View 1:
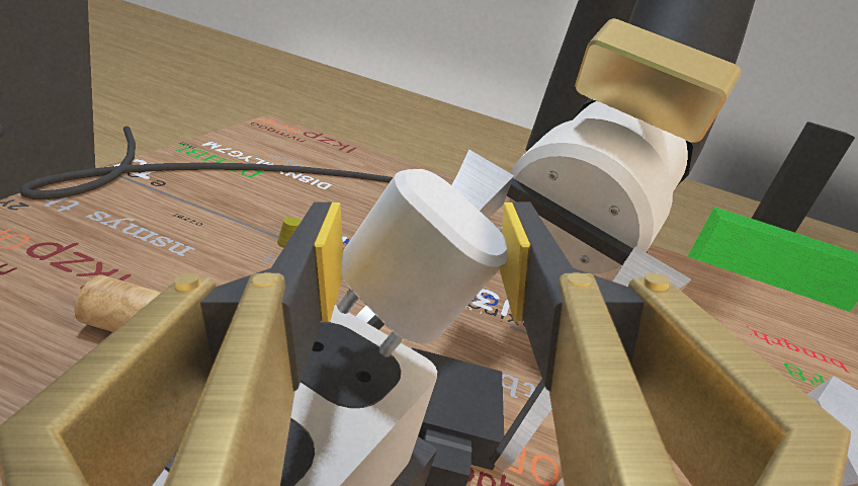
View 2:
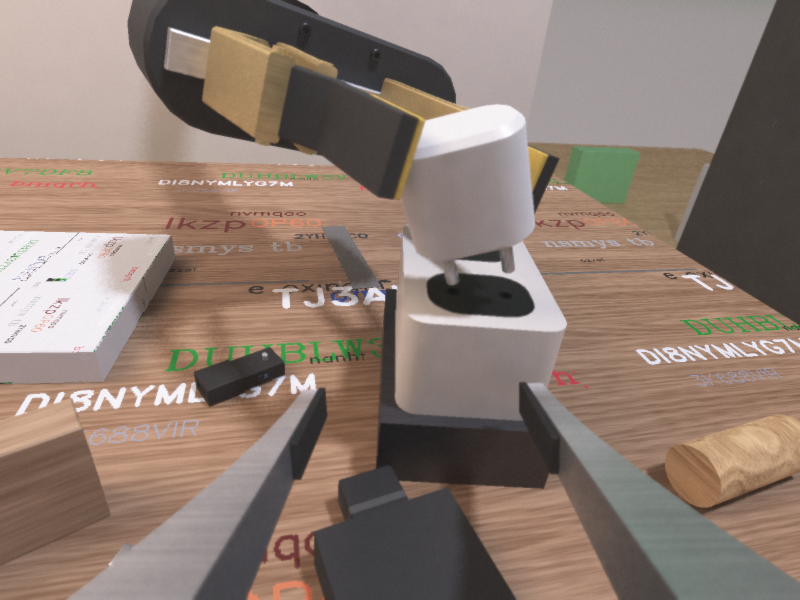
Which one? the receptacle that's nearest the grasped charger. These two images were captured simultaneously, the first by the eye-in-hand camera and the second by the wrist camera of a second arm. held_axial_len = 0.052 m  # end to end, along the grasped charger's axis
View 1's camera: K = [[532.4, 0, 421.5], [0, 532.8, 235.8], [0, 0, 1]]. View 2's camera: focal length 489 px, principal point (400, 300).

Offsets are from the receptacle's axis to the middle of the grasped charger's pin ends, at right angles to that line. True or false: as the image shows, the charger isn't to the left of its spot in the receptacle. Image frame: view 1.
True

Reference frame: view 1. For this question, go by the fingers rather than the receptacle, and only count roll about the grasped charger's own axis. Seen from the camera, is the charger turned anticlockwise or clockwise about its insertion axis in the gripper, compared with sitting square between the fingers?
Clockwise

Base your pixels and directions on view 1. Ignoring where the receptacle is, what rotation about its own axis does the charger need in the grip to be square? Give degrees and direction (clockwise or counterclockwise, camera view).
32° counterclockwise

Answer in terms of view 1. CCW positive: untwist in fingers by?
+32°

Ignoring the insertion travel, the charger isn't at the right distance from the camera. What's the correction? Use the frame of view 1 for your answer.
Bring it closer to the camera.

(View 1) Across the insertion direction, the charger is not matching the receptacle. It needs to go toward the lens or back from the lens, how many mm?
Toward the lens, 4.5 mm.

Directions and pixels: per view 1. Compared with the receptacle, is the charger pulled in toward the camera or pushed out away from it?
Pushed out

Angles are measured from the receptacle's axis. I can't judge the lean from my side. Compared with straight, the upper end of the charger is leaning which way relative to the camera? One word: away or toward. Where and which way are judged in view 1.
toward

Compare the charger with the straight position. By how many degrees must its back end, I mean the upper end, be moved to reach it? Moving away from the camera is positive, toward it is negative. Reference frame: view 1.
+4°

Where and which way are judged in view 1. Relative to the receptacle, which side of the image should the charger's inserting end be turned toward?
Right

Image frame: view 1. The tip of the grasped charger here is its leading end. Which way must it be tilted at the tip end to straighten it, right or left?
right
